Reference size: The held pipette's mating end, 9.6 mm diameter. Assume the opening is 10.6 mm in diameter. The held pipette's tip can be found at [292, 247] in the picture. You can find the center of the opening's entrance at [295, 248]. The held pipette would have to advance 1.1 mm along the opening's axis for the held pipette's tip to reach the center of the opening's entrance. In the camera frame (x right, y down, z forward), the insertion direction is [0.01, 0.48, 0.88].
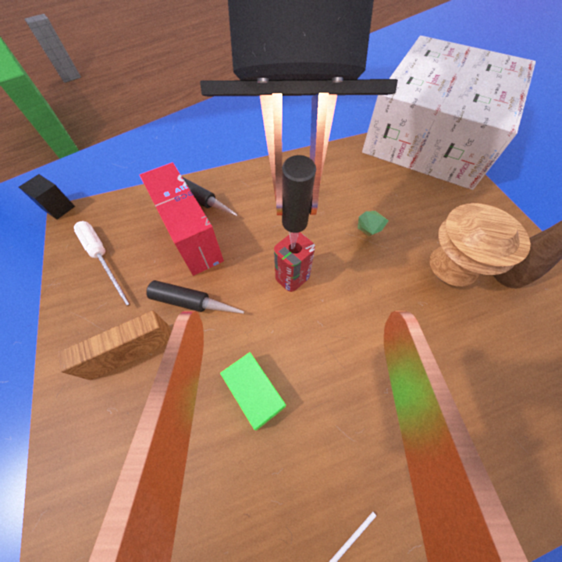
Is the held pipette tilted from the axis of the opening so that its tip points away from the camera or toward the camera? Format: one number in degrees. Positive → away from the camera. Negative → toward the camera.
7
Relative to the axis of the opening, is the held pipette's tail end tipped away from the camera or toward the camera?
Toward
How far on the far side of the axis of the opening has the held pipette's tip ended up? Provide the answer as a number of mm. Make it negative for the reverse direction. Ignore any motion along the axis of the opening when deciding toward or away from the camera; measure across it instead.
-0.7
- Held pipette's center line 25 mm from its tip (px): [294, 230]
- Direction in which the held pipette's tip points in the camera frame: [0.00, 0.37, 0.93]
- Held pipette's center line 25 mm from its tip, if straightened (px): [293, 226]
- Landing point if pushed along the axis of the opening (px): [292, 248]
